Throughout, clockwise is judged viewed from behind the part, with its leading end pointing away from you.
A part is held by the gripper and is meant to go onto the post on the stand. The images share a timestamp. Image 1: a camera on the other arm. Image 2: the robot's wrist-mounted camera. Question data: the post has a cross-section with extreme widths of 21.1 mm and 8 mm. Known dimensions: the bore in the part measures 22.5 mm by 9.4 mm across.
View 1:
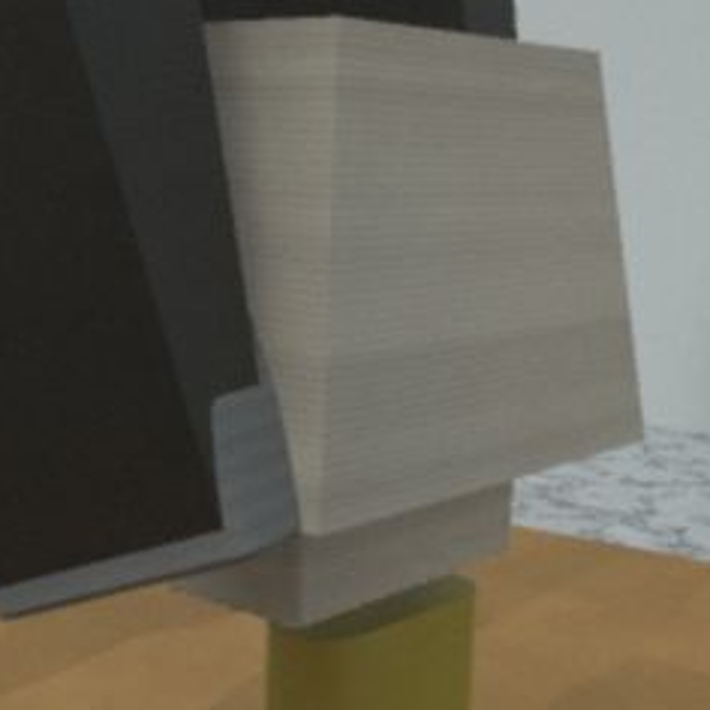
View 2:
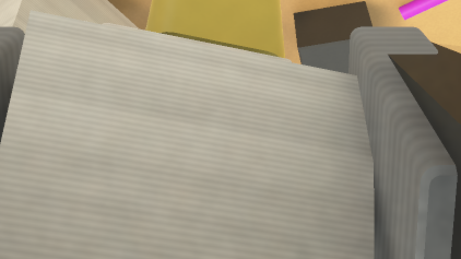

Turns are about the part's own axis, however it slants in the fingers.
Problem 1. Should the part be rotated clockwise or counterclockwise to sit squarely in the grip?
Counterclockwise
